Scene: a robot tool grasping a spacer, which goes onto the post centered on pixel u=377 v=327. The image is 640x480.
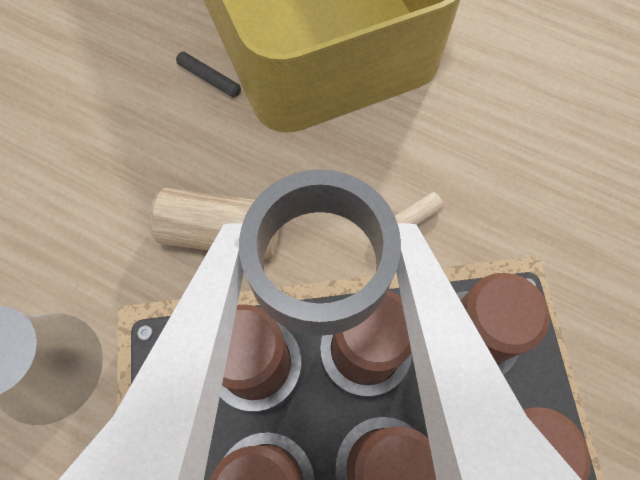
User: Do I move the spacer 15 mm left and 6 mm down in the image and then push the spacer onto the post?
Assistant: No. That move goes the wrong way. Shift the spacer 15 mm right and 6 mm down in the image. Then push it straight on.
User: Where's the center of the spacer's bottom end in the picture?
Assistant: (319, 264)
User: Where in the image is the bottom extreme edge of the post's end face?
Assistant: (378, 362)
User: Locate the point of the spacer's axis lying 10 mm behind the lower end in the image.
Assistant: (319, 247)
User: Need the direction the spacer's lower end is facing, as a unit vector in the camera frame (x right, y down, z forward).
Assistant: [0.00, 0.35, 0.94]
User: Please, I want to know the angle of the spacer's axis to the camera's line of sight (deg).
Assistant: 18
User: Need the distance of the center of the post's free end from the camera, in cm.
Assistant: 14.4 cm
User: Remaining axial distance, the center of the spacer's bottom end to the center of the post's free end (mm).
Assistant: Unclear from nearly end-on: about 26 to 41 mm. A look from the side would help.
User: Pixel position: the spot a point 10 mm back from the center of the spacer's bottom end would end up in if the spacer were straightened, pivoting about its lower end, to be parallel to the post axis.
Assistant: (320, 247)
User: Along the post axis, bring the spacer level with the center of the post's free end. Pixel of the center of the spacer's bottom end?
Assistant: (319, 306)
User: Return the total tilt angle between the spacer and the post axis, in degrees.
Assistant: 0
